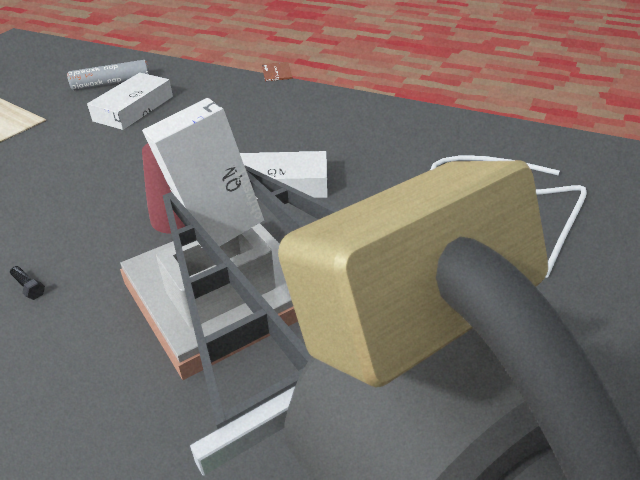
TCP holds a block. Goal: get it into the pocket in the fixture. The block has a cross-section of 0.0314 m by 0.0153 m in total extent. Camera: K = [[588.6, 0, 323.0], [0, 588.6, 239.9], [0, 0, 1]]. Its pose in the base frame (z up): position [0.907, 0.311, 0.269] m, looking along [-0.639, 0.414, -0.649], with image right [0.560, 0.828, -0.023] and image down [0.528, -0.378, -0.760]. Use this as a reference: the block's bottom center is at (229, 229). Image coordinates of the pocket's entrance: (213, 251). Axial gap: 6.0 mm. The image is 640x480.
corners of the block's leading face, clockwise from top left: (194, 239), (249, 207), (264, 220), (207, 254)
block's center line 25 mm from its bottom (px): (211, 188)
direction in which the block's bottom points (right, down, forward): [0.21, 0.73, 0.65]
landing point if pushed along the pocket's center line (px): (230, 239)
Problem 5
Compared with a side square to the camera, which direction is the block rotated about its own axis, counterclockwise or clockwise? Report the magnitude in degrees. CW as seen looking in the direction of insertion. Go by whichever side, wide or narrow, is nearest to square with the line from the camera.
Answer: 13.1° counterclockwise
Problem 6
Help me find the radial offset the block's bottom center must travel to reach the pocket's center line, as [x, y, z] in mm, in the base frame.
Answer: [3.3, -10.9, 0.0]
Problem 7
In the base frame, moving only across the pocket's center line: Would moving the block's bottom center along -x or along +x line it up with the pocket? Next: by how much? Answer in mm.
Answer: 3.3 mm +x
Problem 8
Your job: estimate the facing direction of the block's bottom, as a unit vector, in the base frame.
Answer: [0.09, 0.17, -0.98]
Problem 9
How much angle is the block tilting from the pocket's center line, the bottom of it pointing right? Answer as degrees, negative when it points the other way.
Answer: +10.8
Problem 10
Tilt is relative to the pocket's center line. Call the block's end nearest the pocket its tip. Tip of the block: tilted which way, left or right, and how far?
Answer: 10.8° to the right
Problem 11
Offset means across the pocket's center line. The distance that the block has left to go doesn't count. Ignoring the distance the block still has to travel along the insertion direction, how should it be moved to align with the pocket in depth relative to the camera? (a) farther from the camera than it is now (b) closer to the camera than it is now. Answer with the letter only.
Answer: b
